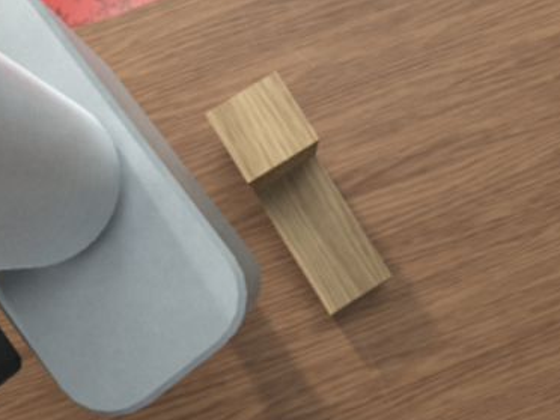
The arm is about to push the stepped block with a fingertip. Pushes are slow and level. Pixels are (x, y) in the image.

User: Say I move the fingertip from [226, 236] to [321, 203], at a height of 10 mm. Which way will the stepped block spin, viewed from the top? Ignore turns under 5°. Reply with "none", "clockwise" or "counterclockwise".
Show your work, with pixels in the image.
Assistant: In the image, it goes mostly right.
The center of mass is at [288, 177].
The push's line passes below the center of mass.
Pushing right, below the center of mass, turns it counterclockwise.
Answer: counterclockwise
